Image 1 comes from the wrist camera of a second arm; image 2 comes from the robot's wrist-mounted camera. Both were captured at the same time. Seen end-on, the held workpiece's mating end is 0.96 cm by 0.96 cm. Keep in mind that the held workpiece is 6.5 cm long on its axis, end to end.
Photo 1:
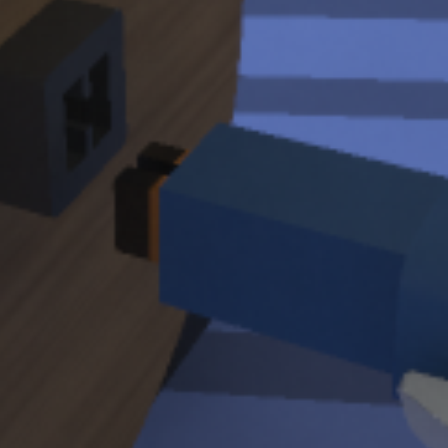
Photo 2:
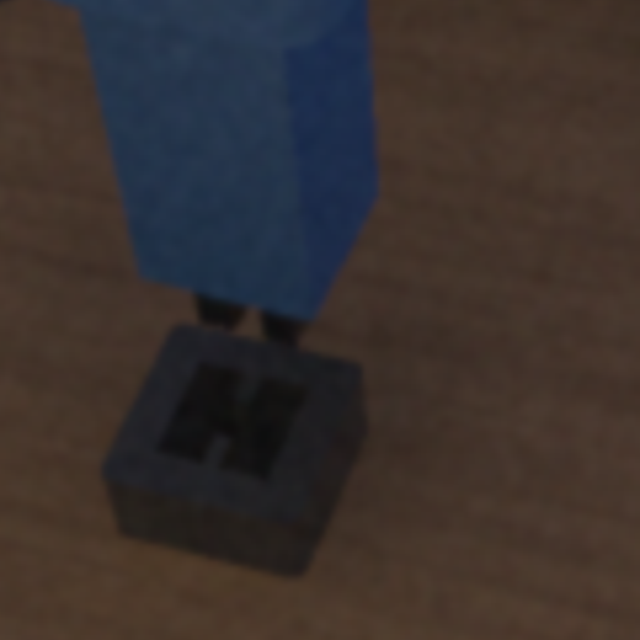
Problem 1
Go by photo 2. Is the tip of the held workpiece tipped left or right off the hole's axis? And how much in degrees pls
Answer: 0 deg
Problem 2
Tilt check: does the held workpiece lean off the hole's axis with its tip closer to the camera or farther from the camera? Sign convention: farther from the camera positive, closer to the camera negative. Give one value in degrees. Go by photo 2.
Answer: 0
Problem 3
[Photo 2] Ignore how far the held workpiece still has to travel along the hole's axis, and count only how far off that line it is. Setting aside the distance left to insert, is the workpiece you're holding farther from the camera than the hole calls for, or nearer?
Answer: Farther
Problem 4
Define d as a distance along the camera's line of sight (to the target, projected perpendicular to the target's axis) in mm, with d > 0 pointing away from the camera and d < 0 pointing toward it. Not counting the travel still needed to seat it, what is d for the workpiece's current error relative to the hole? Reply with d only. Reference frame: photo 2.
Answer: 8.1
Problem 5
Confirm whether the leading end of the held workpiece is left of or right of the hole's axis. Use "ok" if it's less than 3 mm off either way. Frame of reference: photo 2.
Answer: right
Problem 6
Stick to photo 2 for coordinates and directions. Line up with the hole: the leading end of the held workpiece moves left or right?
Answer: left
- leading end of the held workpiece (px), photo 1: (132, 194)
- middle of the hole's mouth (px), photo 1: (88, 112)
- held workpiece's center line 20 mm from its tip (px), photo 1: (292, 239)
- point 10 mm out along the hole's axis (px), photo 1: (165, 131)
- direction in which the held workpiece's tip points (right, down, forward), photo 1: [-0.85, -0.18, 0.49]
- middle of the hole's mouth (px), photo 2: (232, 419)
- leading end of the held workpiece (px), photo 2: (269, 298)
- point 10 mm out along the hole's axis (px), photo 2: (218, 341)
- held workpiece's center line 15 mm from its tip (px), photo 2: (250, 165)
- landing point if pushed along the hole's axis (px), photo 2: (275, 343)
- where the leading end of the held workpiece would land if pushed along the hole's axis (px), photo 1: (89, 183)
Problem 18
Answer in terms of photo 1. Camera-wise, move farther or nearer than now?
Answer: Nearer
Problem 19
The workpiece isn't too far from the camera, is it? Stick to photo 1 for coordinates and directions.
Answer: Yes, it is.
